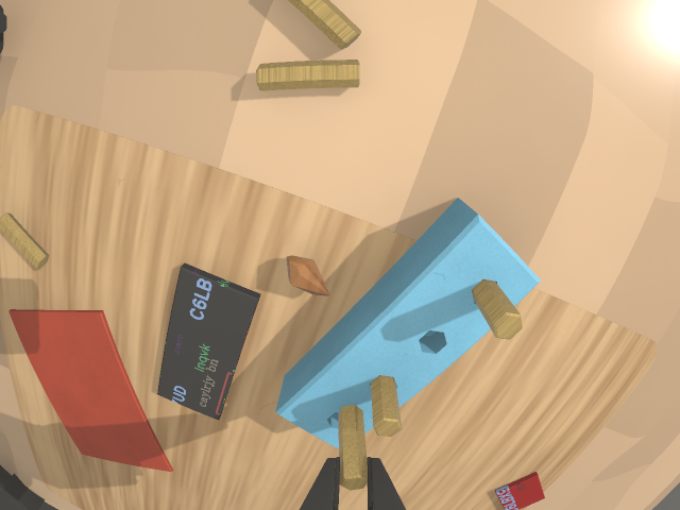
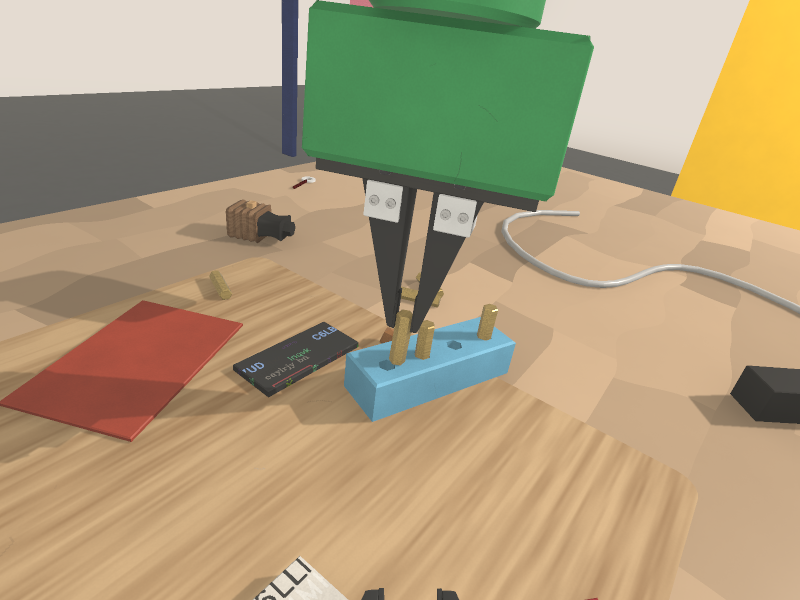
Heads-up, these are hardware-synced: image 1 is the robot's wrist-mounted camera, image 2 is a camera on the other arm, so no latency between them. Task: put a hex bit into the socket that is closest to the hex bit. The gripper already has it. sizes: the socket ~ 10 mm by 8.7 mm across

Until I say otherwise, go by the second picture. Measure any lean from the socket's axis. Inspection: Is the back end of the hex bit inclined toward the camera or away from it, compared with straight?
The back end is inclined 3° toward the camera.

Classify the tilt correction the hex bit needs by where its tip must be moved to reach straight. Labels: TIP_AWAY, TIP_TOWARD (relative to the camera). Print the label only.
TIP_TOWARD

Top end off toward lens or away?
toward

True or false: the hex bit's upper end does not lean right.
false

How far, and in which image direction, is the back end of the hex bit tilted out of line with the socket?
2° to the right

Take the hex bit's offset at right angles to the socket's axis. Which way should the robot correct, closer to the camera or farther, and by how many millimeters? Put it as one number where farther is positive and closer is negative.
-4.5 mm

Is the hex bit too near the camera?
No

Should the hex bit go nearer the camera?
Yes

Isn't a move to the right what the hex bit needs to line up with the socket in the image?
No

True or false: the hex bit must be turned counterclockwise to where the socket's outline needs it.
False
